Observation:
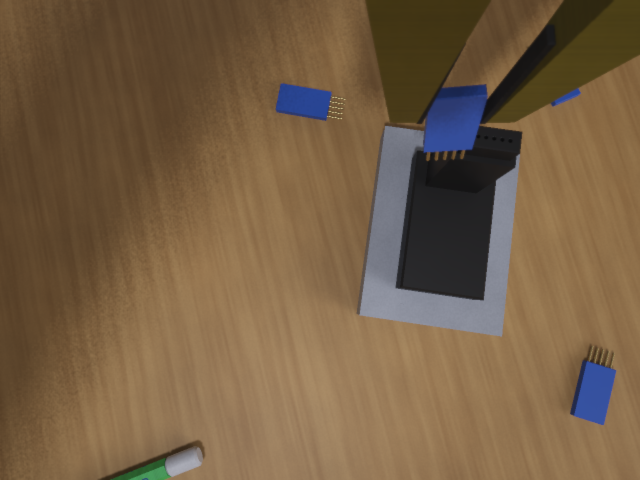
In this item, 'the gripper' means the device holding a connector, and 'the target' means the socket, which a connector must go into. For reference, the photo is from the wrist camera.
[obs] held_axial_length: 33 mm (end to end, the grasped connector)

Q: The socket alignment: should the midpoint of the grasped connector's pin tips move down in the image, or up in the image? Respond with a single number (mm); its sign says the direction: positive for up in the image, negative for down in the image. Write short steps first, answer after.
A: Tip at (444,158), socket at (494,138)
Gap along the axis ≈ 2.0 mm
Pushed straight in, it lands at (442,160)
Its miss has a component of 21.9 px down in the image
Scale that way ≈ 3.08 px/mm
Offset = 21.9 / 3.08 = 7.1 mm
Final answer: 7.1

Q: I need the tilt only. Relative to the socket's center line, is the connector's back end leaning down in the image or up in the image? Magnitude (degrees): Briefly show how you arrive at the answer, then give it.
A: Tip at (444,158)
30 mm back along its center line: (456,98)
If it were straight, that would be at (477,122)
The difference has a component of 25.2 px up in the image
At about 3.89 px/mm, that's 25.2 / 3.89 = 6.5 mm
Its back end leans asin(6.5 / 30) = 13° that way, so its tip points down in the image
Final answer: 13° up

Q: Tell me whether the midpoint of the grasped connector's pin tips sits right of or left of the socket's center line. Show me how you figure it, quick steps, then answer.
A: Tip at (444,158), socket at (494,138)
Gap along the axis ≈ 2.0 mm
Pushed straight in, it lands at (442,160)
Its miss has a component of 52.3 px left
Scale that way ≈ 3.18 px/mm
Offset = 52.3 / 3.18 = 16.4 mm
Final answer: left

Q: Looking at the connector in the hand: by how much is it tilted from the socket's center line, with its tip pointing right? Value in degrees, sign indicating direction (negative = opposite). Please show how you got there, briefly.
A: Tip at (444,158)
30 mm back along its center line: (456,98)
If it were straight, that would be at (477,122)
The difference has a component of 18.2 px left
At about 4.06 px/mm, that's 18.2 / 4.06 = 4.5 mm
Its back end leans asin(4.5 / 30) = 9° that way, so its tip points right
Final answer: 9

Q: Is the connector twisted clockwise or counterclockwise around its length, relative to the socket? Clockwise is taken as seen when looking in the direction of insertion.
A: counterclockwise

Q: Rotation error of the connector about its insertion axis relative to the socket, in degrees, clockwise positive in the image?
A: -8

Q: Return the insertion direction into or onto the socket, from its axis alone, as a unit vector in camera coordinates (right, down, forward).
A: [0.00, 0.12, 0.99]

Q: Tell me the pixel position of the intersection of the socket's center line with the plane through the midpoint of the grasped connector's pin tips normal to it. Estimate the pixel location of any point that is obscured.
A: (496,136)
